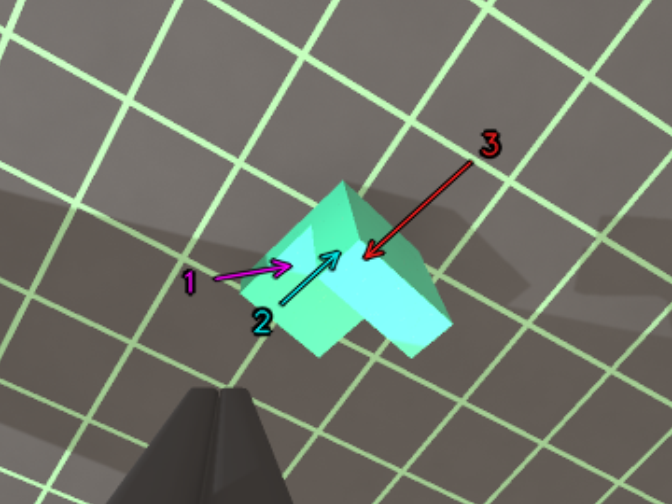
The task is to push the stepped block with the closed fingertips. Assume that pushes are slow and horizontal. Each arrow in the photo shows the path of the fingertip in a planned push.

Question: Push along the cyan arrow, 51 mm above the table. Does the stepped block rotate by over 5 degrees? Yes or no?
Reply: Yes
